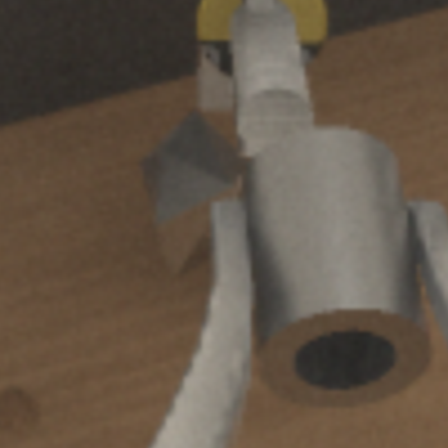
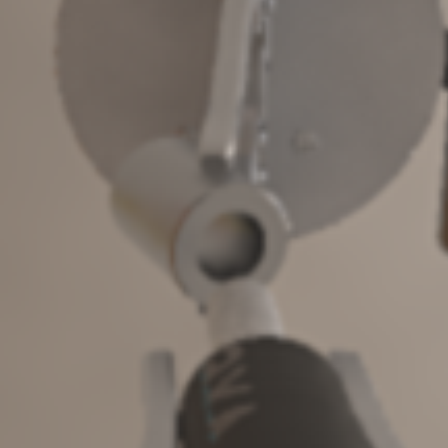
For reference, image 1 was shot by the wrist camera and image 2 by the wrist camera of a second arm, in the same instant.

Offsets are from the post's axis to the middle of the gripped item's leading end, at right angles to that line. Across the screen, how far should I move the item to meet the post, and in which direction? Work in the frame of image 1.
3 mm to the left
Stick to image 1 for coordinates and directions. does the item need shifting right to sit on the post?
no
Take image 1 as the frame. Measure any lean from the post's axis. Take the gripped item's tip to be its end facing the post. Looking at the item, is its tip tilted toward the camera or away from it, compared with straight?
toward
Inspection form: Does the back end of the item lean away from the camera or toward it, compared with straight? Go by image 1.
The back end leans 20.1° away from the camera.
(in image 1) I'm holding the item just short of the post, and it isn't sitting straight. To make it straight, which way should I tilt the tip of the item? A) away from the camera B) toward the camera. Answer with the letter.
A
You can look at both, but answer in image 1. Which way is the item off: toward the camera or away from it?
Away from the camera, 1 mm.
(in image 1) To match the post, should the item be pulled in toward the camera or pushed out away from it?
Pulled in
